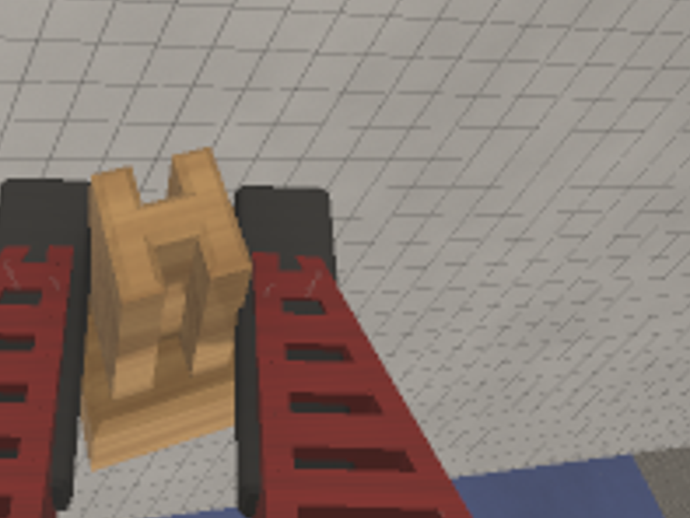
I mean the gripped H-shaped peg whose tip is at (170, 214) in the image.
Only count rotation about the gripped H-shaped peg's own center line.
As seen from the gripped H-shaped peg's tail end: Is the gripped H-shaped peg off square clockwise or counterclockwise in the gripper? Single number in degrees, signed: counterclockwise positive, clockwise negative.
-18
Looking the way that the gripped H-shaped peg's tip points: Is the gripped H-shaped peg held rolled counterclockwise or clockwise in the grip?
Clockwise
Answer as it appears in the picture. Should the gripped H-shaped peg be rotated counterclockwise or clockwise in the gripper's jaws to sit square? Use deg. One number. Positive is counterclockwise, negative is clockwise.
-18
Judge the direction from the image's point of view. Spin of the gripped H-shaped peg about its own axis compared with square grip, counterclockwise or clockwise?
Counterclockwise
